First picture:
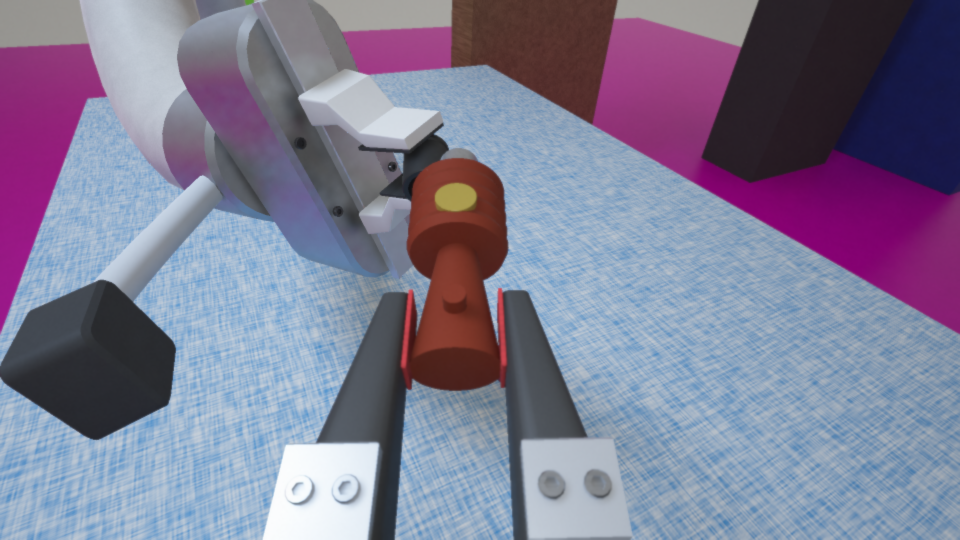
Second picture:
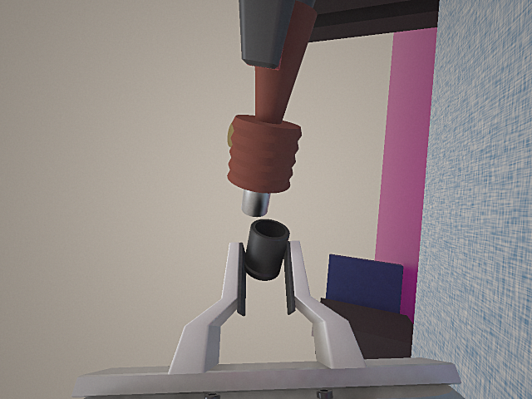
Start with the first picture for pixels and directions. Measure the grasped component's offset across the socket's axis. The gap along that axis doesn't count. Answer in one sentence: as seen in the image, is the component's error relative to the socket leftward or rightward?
Its error is rightward.

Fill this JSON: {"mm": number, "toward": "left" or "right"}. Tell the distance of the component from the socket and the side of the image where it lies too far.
{"mm": 12, "toward": "right"}

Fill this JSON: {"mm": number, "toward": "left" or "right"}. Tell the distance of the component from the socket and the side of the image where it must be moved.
{"mm": 12, "toward": "left"}

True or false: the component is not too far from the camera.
True

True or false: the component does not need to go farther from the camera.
False

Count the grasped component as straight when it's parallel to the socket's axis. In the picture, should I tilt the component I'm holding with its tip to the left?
Yes

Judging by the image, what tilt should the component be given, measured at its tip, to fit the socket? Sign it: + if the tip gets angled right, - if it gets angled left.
-4°

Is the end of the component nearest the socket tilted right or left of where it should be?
right
